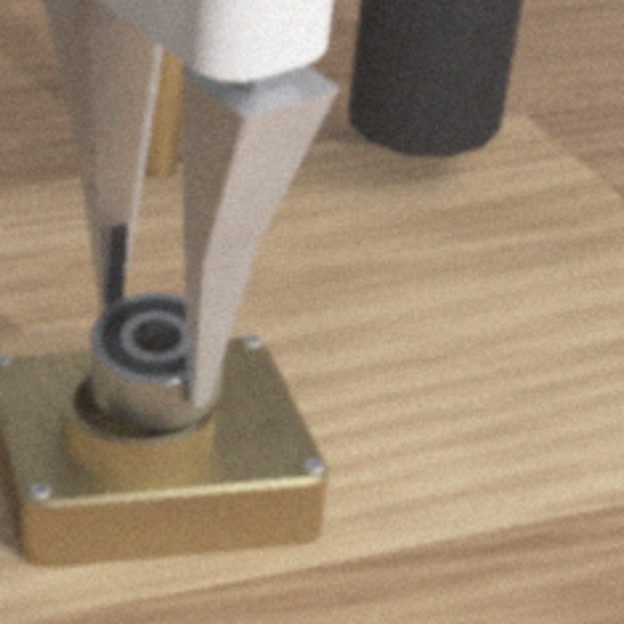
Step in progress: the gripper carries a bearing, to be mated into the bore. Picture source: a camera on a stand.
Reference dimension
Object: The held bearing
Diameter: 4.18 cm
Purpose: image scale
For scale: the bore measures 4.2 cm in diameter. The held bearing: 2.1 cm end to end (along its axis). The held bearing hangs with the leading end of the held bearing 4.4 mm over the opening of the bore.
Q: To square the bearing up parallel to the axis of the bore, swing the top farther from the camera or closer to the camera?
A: farther
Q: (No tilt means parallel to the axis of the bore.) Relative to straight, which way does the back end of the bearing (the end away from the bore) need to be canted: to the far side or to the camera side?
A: Far side
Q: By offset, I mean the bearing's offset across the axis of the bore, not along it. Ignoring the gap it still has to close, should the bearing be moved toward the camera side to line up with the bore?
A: Yes
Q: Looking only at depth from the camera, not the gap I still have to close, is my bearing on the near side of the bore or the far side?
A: It's on the far side.
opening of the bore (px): [137, 401]
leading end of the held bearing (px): [155, 382]
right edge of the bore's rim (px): [203, 404]
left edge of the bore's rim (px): [72, 397]
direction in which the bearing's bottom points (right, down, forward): [0.07, 0.72, 0.69]
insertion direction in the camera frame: [0.02, 0.84, 0.54]
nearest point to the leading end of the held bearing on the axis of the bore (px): [138, 390]
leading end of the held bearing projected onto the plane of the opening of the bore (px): [155, 393]
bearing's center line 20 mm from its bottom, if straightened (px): [158, 330]
